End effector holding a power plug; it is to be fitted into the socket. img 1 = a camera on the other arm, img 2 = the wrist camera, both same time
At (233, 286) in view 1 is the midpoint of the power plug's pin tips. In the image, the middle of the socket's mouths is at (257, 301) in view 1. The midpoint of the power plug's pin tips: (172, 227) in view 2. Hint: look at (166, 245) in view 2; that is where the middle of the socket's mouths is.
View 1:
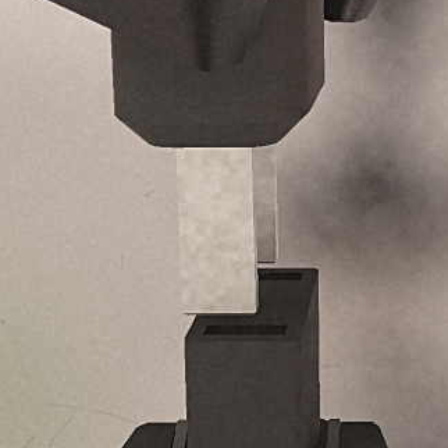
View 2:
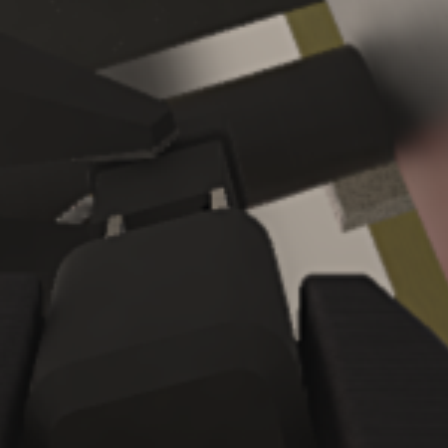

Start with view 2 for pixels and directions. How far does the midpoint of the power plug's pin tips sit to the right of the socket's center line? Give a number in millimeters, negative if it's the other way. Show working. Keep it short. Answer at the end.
Tip at (172, 227), socket at (166, 245)
Gap along the axis ≈ 0.9 mm
Pushed straight in, it lands at (172, 223)
Its miss has a component of 5.8 px right
Scale that way ≈ 8.21 px/mm
Offset = 5.8 / 8.21 = 0.7 mm
So: +0.7
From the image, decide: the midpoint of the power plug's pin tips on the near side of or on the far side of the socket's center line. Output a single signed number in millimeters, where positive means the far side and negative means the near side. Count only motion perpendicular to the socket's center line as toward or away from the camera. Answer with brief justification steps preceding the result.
View 2: tip at (172, 227), socket at (166, 245)
View 1: tip at (233, 286), socket at (257, 301)
Let g be the gap along the axis, d the offset away from view 2's camera, and s the offset to the right in view 2
s ≈ 0.7 mm
In view 2 it looks -2.0 mm out along the axis: 0.41 g + 0.91 d - 0.01 s = -2.0
In view 1 it looks 1.5 mm out along the axis: 0.93 g - 0.15 d + 0.33 s = 1.5
Solving: g = 0.9 mm, d = -2.6 mm
So: -2.6
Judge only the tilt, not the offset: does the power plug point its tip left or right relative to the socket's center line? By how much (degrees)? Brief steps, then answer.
Tip at (172, 227)
30 mm back along its center line: (171, 367)
If it were straight, that would be at (173, 368)
The difference has a component of 2.4 px left
At about 10.78 px/mm, that's 2.4 / 10.78 = 0.2 mm
Its tail end leans asin(0.2 / 30) = 0° that way
So: 0°
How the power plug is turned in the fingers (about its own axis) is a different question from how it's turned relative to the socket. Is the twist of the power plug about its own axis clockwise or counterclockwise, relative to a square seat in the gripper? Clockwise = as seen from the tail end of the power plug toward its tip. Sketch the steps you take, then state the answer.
Across its tip, its midline runs from (115, 242) to (229, 212)
Square in the fingers, that would run from (114, 227) to (231, 227)
So it's rolled about 15° counterclockwise
So: counterclockwise
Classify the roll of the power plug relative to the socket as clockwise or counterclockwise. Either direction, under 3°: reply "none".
none
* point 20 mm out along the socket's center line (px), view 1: (253, 86)
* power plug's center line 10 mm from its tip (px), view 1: (230, 181)
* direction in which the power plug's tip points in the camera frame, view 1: [0.00, 0.99, 0.15]
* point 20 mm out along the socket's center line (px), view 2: (166, 334)
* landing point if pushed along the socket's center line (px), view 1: (234, 296)
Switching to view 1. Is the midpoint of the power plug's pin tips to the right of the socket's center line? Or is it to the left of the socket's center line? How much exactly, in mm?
2.1 mm left
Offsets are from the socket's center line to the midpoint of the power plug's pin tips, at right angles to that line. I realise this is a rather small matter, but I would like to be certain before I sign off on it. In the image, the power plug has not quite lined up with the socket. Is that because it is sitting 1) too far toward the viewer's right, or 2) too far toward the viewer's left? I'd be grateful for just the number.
2
